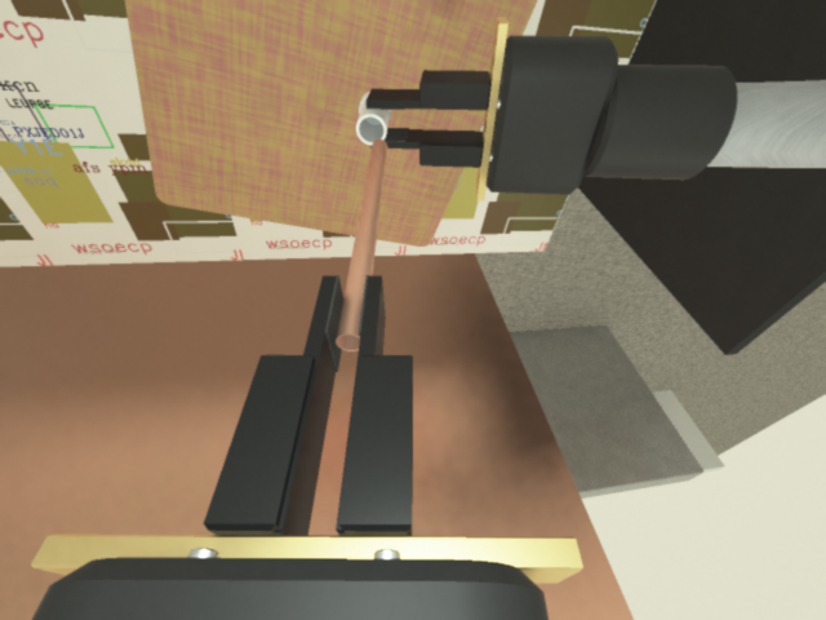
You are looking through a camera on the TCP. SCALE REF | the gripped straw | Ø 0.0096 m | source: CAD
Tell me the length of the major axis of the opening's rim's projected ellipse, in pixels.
26
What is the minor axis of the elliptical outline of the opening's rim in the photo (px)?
24
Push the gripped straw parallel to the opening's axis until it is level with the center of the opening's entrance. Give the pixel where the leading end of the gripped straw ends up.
x=382, y=129
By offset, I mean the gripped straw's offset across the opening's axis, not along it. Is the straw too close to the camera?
Yes.
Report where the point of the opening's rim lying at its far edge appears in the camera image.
x=369, y=142
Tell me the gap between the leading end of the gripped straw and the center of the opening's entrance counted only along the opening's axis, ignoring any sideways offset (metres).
0.0268
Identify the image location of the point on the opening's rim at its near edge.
x=373, y=117
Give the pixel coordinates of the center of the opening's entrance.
x=371, y=130
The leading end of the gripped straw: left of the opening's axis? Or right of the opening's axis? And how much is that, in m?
0.0070 m right
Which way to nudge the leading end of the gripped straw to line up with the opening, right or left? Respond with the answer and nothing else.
left
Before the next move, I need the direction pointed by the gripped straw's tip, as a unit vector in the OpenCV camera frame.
[0.01, -0.73, 0.68]
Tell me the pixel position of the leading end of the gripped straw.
x=379, y=146
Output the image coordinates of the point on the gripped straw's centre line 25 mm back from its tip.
x=376, y=165
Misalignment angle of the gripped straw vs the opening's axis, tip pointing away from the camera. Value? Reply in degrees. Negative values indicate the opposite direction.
0
